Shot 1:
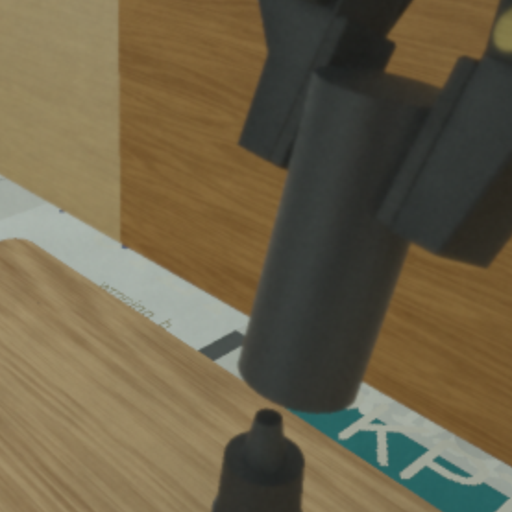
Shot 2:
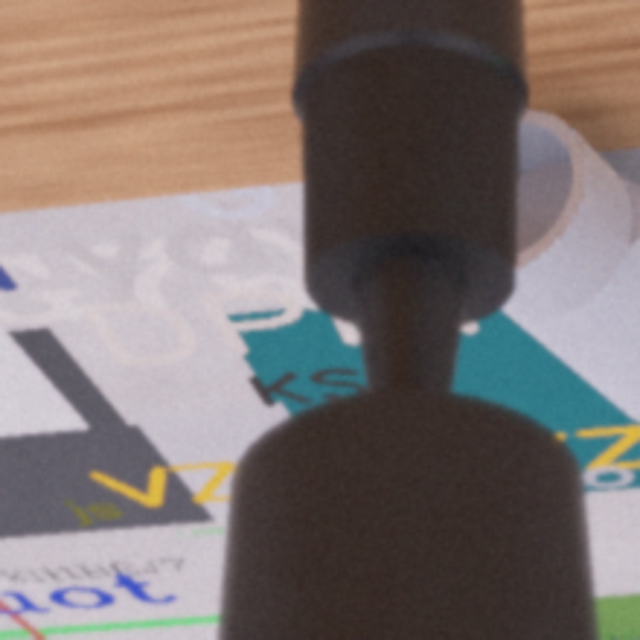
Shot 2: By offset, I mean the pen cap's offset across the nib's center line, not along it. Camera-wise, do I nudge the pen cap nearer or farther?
farther
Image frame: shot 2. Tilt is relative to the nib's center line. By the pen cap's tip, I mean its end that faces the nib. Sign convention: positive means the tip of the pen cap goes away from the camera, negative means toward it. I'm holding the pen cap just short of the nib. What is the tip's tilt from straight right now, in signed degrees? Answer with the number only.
10
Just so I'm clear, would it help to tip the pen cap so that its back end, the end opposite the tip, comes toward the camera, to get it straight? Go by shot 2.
No
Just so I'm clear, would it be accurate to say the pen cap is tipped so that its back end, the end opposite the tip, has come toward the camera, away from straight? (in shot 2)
Yes
